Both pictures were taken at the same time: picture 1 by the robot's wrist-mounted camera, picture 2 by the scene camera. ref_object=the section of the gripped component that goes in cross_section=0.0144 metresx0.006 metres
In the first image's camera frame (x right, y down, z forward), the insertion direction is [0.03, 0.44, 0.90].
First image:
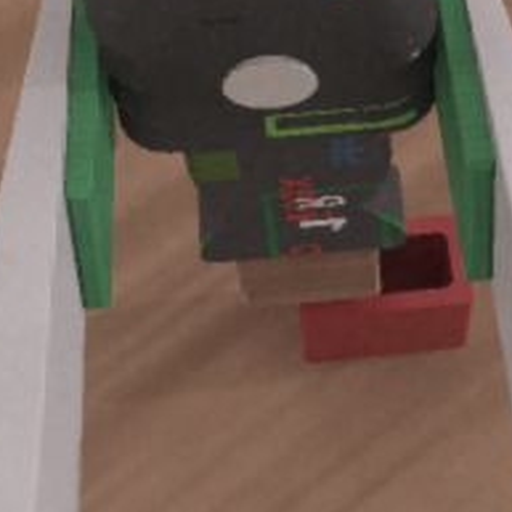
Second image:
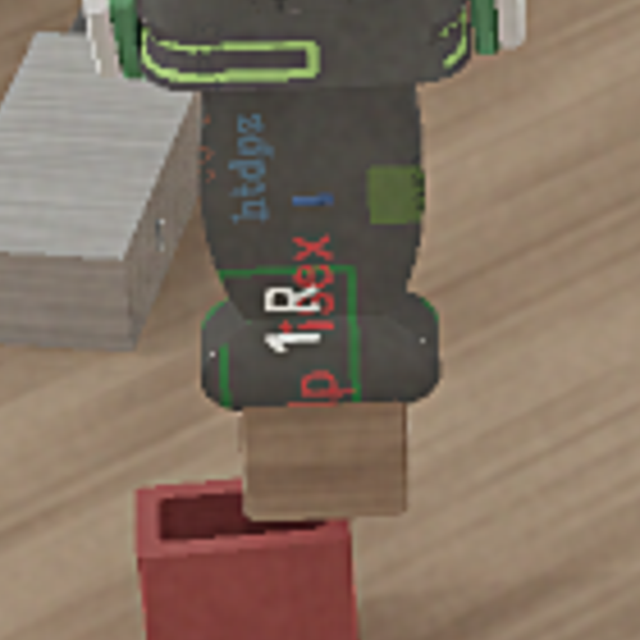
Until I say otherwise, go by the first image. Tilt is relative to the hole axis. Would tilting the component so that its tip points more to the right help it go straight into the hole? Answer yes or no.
no
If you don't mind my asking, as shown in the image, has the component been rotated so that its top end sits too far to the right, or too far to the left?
Its top end sits 2.1° too far to the left.
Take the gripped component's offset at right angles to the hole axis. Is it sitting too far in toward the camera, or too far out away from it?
Too far in toward the camera
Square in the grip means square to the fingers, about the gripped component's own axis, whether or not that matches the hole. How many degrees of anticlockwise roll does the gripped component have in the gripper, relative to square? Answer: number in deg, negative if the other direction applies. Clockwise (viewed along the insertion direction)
-0.1
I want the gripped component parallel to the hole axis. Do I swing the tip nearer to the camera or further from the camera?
Further
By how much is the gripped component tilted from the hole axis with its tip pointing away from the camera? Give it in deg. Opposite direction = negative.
-2.9
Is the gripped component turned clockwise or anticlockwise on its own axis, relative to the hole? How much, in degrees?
Clockwise, 1.9 degrees
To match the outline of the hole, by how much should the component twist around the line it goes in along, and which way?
Anticlockwise, 1.9°.
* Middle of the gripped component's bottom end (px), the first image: (311,277)
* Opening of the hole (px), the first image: (381,266)
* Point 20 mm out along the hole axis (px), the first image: (383,197)
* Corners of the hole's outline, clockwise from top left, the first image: (309,245), (446,231), (454,286), (315,301)
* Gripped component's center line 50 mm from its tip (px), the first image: (274,53)
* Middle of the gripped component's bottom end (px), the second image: (327,497)
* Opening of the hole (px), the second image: (241,513)
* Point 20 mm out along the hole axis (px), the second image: (222,328)
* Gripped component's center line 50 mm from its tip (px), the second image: (305,32)
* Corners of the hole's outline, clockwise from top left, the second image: (156,498), (324,483), (327,527), (157,543)
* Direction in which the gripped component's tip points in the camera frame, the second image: [-0.02, 0.81, 0.59]
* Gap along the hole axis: 0.5 mm
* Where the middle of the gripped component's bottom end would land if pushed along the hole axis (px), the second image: (328,501)
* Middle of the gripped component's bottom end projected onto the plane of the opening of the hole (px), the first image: (311,278)
